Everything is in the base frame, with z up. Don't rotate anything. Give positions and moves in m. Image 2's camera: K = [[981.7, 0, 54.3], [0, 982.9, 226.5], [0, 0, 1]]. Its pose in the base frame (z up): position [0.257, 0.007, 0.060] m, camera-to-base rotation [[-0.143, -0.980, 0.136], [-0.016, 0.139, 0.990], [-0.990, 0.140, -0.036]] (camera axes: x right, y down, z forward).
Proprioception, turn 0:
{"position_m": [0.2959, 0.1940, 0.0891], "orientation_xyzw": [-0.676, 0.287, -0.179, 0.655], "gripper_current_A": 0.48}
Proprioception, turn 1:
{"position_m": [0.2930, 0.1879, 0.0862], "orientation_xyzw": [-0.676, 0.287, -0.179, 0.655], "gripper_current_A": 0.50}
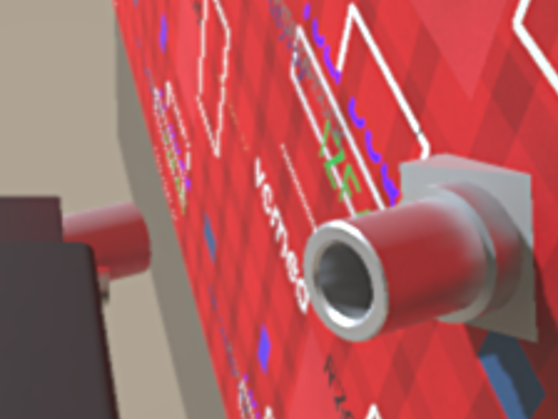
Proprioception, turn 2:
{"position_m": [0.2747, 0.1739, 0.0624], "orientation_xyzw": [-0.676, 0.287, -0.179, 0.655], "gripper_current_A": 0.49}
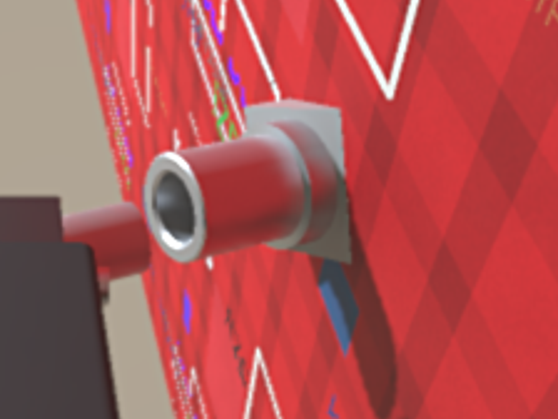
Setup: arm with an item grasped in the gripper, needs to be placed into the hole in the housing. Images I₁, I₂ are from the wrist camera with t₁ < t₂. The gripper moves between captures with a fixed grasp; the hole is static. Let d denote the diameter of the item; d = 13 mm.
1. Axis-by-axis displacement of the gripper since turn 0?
[-0.0212, -0.0201, -0.0267]
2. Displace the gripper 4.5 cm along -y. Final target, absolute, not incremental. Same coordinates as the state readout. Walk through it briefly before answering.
Now at [0.2747, 0.1739, 0.0624]
Move by [0.0000, -0.0450, 0.0000]
x: 0.2747 + 0.0000 = 0.2747
y: 0.1739 - 0.0450 = 0.1289
z: 0.0624 + 0.0000 = 0.0624
So: [0.2747, 0.1289, 0.0624]
